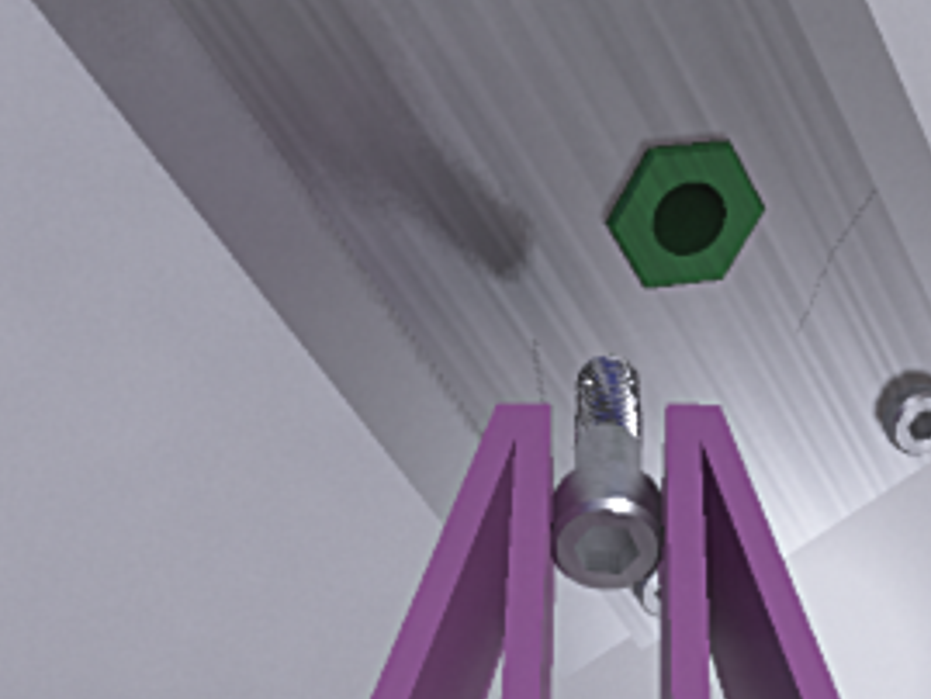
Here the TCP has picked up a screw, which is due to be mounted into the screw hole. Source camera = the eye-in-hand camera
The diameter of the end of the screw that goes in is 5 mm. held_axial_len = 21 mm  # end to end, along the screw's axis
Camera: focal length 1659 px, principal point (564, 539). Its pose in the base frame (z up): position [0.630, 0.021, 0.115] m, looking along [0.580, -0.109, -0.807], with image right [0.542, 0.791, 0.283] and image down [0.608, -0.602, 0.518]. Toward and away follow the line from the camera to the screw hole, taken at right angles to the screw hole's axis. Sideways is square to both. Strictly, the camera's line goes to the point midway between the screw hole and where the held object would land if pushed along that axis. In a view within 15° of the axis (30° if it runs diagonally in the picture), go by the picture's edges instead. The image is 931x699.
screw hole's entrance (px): (689, 219)
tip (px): (608, 381)
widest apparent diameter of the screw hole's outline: 80 px
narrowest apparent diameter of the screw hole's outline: 68 px
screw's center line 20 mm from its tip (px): (607, 539)
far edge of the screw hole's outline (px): (709, 246)
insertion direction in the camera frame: [-0.28, -0.52, 0.81]
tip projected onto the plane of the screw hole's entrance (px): (582, 342)

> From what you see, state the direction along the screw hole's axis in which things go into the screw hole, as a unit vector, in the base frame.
[0.00, 0.00, -1.00]

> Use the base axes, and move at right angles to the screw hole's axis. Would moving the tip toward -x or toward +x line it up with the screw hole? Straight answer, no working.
-x

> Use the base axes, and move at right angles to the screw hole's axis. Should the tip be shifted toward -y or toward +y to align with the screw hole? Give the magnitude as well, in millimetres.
+y, 13 mm

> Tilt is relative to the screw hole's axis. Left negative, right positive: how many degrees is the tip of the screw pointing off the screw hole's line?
17°

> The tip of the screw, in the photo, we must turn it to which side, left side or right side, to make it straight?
left

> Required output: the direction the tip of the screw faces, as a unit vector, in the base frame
[0.11, 0.30, -0.95]

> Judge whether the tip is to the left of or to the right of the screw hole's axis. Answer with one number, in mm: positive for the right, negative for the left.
-13

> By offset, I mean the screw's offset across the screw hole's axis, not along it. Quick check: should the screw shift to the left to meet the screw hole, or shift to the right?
It should shift to the right.

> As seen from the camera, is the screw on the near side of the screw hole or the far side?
far

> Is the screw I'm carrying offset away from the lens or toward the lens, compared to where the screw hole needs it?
It's offset away from the lens.
